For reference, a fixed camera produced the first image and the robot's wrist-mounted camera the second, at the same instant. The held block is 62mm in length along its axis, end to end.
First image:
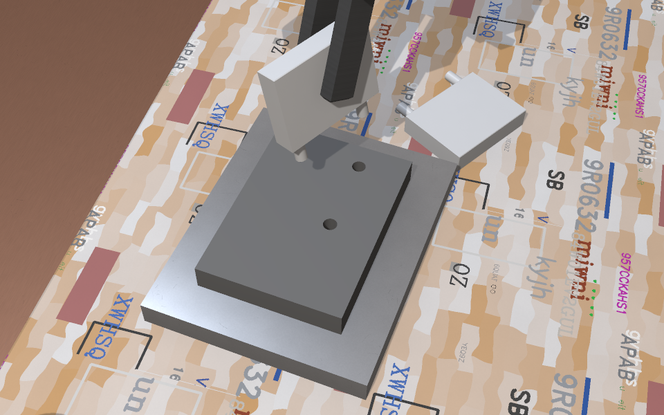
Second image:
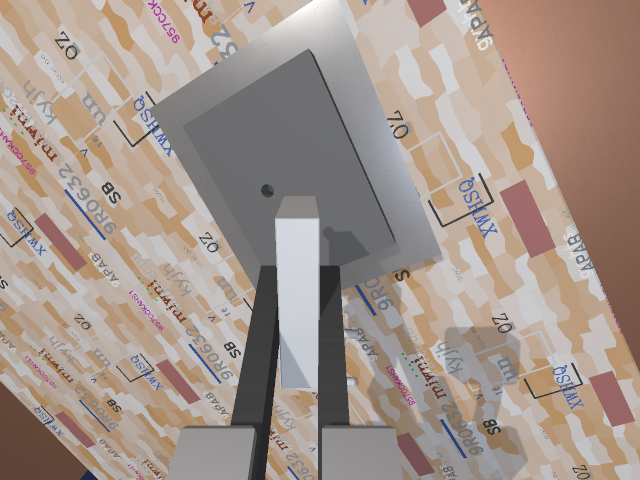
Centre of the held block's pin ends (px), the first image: [332, 136]
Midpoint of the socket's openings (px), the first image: [344, 194]
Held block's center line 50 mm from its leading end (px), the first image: [317, 63]
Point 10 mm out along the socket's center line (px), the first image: [345, 183]
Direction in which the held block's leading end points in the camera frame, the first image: [0.16, 0.70, 0.69]
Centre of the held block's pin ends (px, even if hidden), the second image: [300, 252]
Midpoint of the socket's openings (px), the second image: [285, 224]
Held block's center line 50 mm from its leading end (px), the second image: [299, 295]
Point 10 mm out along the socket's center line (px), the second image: [281, 229]
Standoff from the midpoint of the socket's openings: 31.8 mm
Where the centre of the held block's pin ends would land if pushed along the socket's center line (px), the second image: [311, 233]
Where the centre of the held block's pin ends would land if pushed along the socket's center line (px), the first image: [332, 173]

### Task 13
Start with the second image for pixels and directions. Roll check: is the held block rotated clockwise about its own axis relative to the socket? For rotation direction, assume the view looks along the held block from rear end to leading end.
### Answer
Yes

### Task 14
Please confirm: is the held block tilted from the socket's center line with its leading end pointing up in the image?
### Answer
No

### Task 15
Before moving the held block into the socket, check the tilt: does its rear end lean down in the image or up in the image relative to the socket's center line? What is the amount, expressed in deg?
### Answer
Up, 3 deg

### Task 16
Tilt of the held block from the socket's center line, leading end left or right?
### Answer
Left

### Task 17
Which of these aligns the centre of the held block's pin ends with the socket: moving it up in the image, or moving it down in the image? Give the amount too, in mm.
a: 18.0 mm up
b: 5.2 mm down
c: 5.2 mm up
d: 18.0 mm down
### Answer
c

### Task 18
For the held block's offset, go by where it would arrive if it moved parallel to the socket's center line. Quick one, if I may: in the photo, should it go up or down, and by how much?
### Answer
Up, 5.2 mm

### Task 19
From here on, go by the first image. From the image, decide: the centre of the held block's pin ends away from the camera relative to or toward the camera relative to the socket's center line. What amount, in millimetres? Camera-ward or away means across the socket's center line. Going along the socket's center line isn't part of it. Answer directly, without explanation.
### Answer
Away, 15.5 mm

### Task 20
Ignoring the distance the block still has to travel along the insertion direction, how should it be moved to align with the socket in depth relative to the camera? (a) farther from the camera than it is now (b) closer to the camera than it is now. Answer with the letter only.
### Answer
b

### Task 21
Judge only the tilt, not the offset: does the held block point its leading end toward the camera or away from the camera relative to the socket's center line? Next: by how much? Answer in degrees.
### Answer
Toward, 6 deg

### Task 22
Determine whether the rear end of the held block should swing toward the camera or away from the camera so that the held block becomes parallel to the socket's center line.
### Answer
Toward
